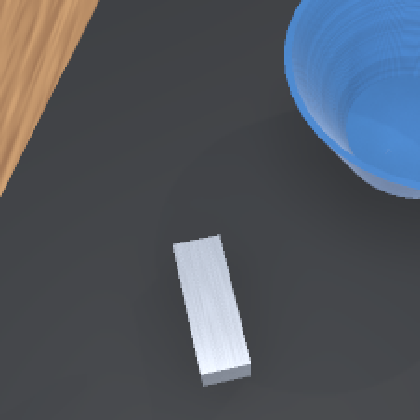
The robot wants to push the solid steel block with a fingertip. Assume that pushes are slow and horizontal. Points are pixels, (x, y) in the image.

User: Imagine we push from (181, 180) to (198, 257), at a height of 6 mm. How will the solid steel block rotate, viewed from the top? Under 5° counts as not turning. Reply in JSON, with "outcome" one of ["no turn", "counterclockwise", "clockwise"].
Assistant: {"outcome": "no turn"}

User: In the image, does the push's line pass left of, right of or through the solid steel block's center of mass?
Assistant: Through it

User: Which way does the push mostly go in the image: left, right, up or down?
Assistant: down
